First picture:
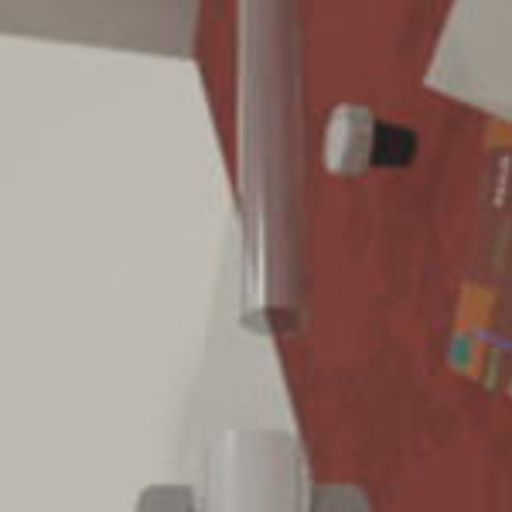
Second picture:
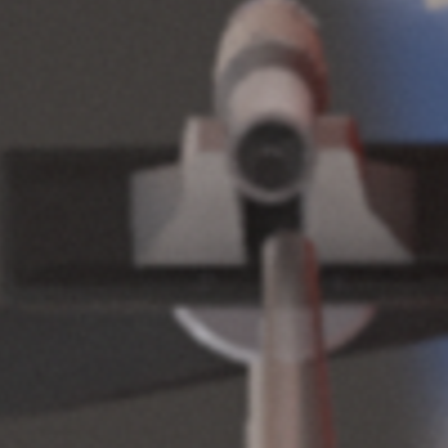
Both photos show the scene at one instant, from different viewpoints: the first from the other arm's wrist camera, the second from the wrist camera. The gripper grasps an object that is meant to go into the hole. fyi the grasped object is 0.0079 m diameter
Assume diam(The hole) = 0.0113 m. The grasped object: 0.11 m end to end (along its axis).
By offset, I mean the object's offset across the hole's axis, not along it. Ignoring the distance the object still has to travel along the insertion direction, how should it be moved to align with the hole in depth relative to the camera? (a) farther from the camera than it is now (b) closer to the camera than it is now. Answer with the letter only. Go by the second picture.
b

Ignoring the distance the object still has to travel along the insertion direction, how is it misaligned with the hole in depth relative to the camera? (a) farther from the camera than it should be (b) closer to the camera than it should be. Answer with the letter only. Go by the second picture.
a

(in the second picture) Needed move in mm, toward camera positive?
12 mm

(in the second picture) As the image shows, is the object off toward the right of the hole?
Yes

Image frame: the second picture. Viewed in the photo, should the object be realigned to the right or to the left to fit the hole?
Left
